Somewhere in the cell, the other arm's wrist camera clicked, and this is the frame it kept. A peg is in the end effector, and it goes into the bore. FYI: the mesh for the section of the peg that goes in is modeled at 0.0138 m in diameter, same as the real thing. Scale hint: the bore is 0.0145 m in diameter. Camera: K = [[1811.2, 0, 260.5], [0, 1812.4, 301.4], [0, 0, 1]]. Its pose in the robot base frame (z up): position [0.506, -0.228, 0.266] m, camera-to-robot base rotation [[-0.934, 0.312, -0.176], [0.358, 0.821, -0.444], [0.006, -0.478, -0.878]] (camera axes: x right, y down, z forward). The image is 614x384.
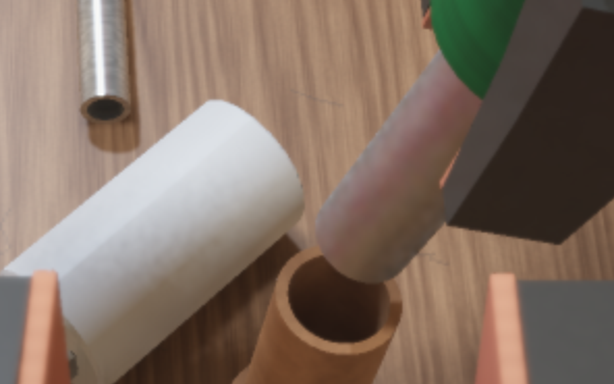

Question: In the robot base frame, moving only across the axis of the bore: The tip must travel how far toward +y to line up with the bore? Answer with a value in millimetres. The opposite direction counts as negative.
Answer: 2.1

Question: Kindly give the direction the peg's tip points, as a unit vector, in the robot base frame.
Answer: [0.28, -0.15, -0.95]

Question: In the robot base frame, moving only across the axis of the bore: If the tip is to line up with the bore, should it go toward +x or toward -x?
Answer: +x

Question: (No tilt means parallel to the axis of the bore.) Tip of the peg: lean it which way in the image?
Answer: Right

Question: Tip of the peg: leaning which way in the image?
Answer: Left

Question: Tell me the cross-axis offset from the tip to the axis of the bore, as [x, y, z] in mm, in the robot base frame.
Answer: [1.9, 2.1, 0.3]

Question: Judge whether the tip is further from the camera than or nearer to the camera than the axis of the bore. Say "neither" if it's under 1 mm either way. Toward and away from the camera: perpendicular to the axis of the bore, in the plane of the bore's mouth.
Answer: Further

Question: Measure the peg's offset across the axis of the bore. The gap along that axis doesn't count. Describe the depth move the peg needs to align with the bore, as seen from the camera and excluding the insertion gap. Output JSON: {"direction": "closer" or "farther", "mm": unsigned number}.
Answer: {"direction": "closer", "mm": 2.9}

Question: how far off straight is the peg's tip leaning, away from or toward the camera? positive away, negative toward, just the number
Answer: +2°
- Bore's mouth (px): (339, 298)
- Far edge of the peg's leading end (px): (378, 197)
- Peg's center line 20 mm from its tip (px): (423, 163)
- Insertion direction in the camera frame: [-0.16, 0.52, 0.84]
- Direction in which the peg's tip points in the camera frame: [-0.32, 0.42, 0.85]
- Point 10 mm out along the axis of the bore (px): (354, 258)
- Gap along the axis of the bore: 11.4 mm
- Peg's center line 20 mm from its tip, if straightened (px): (397, 147)
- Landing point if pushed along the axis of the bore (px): (346, 282)
